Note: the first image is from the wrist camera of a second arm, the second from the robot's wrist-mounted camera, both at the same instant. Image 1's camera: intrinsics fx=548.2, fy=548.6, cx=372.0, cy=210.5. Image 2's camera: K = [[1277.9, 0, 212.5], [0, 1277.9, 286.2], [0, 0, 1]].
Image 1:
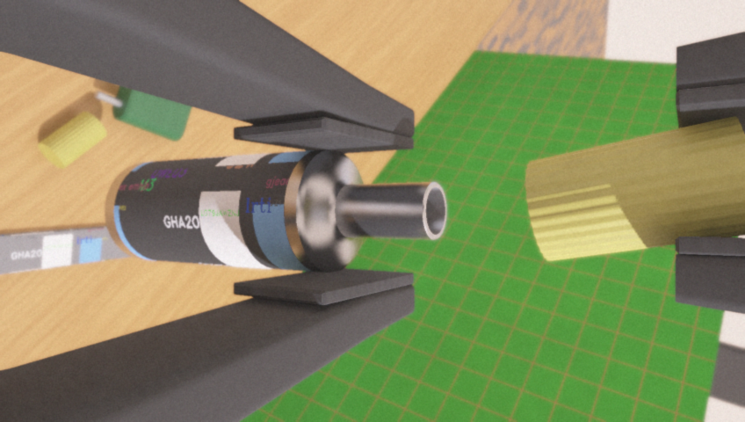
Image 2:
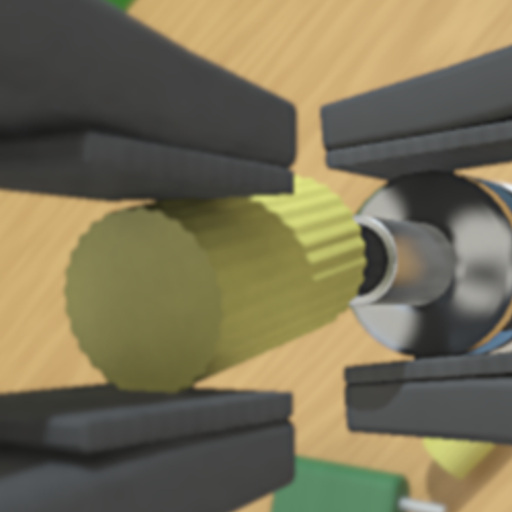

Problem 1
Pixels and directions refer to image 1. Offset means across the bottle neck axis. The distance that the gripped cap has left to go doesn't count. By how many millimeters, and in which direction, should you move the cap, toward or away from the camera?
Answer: 2.1 mm away from the camera
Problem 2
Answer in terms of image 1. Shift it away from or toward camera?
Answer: Away
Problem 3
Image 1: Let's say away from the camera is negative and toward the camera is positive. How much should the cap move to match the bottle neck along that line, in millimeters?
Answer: -2.1 mm
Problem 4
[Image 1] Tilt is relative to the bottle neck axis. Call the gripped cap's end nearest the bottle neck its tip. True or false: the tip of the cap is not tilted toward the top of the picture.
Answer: True
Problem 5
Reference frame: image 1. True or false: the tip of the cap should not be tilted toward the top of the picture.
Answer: False
